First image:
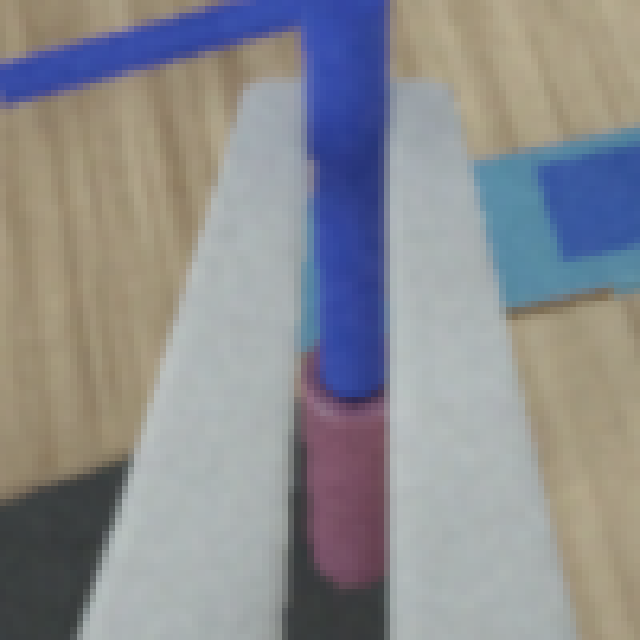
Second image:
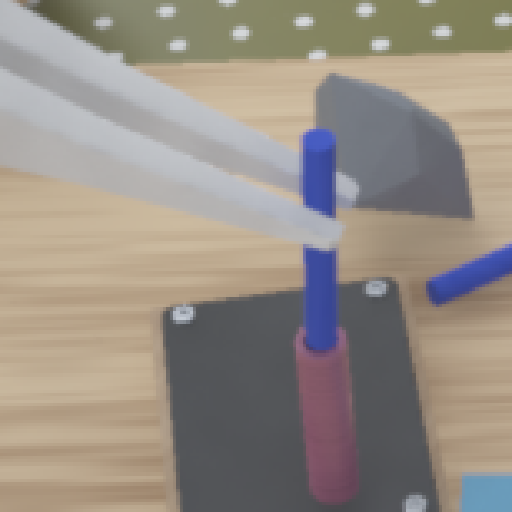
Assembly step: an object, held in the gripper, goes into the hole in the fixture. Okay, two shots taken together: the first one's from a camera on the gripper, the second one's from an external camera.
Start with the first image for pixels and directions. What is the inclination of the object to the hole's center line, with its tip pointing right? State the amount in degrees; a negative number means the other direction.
1
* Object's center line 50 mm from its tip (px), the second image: [318, 168]
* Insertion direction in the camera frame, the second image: [-0.01, 0.76, 0.65]
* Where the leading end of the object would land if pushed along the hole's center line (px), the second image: [321, 339]
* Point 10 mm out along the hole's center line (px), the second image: [317, 307]
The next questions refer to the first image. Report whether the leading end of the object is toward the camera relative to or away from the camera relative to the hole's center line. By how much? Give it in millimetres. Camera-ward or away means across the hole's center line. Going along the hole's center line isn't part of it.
0 mm
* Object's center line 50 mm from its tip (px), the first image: [345, 53]
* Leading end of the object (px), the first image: [354, 368]
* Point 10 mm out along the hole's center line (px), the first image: [354, 326]
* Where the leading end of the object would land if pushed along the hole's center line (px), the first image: [354, 370]
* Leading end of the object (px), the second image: [321, 338]
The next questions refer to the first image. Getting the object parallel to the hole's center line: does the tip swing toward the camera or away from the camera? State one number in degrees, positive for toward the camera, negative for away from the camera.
-3
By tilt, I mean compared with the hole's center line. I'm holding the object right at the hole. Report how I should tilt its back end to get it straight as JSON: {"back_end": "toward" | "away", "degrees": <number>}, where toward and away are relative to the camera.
{"back_end": "toward", "degrees": 3}
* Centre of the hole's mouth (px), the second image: [320, 339]
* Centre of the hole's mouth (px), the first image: [354, 372]
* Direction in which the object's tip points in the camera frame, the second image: [-0.07, 0.76, 0.64]
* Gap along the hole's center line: 0 mm
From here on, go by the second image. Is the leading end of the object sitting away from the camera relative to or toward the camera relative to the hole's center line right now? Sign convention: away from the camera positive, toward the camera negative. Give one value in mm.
0
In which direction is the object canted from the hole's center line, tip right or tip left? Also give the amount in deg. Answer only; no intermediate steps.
Left, 3°
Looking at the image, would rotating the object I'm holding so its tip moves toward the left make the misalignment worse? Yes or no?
Yes
